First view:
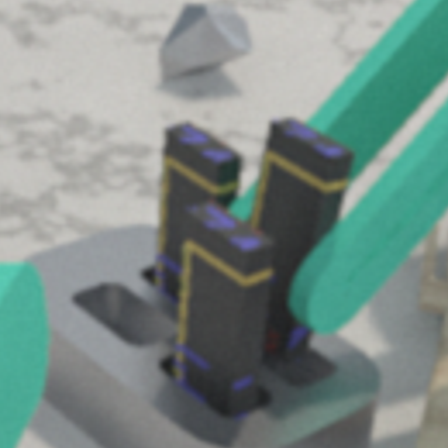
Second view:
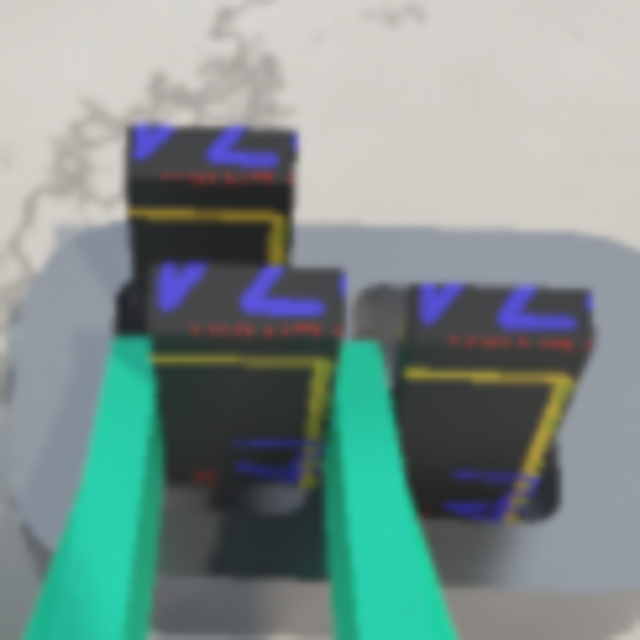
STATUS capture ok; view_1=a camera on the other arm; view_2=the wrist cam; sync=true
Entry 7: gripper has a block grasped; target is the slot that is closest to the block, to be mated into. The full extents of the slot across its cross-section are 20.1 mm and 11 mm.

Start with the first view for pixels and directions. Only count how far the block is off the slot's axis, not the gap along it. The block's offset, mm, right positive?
-3 mm
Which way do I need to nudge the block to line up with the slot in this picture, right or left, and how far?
Right, 3 mm
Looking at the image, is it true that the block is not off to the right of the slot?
Yes
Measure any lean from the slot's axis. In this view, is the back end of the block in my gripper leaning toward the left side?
No
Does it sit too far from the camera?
Yes.
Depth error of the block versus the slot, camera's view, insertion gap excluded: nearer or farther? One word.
farther
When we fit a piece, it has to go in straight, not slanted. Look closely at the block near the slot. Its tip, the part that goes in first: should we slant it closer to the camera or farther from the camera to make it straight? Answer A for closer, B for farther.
B
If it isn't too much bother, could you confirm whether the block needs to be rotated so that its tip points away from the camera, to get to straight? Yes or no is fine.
Yes
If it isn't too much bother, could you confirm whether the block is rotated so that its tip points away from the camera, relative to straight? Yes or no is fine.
No
